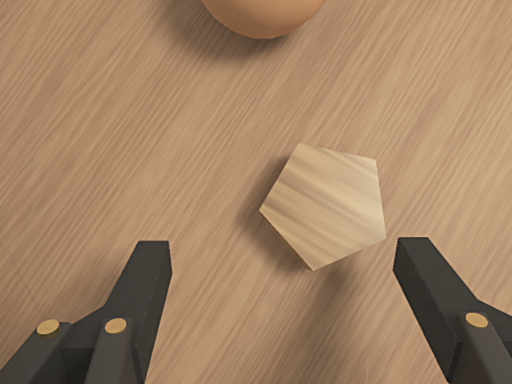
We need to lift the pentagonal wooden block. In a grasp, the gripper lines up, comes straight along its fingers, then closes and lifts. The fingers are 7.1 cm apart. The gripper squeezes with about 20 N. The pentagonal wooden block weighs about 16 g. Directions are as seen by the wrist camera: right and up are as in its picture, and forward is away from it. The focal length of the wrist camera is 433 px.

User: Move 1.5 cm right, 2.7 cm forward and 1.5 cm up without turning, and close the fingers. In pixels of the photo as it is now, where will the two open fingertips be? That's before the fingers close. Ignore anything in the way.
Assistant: [225, 208] and [412, 206]

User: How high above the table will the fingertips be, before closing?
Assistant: 0.9 cm

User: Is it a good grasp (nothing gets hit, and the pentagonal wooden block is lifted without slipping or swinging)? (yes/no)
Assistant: yes

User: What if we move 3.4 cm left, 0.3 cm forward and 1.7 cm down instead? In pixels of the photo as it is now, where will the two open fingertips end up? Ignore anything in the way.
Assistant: [66, 310] and [286, 307]
